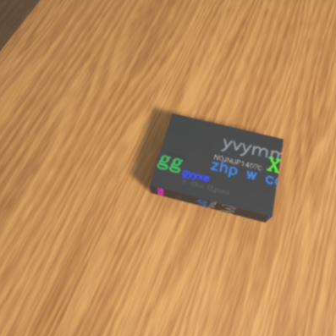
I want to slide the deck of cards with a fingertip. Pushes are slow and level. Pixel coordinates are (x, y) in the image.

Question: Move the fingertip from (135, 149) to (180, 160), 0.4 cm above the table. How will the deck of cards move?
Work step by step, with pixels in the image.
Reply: In the image, it goes mostly right.
The center of mass is at (217, 166).
The push's line passes through the center of mass.
Pushing right, through the center of mass, slides it with almost no turn.
Answer: It slides along with almost no turn.
